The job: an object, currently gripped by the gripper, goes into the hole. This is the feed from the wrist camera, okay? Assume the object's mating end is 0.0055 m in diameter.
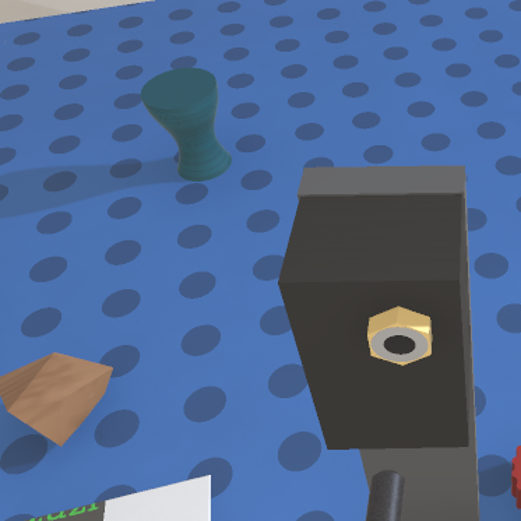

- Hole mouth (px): [399, 344]
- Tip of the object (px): [388, 475]
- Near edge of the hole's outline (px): [400, 335]
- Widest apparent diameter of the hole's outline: 32 px
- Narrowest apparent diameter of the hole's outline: 19 px
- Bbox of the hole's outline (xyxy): [383, 335, 415, 354]
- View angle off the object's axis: 63.0°
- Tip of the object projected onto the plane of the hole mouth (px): [400, 349]
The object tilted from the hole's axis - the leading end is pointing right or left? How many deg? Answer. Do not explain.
Right, 1.2°
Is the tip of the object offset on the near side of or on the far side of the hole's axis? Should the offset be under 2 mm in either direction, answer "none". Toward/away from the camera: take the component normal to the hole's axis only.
none
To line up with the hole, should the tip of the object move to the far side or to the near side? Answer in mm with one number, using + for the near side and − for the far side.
1
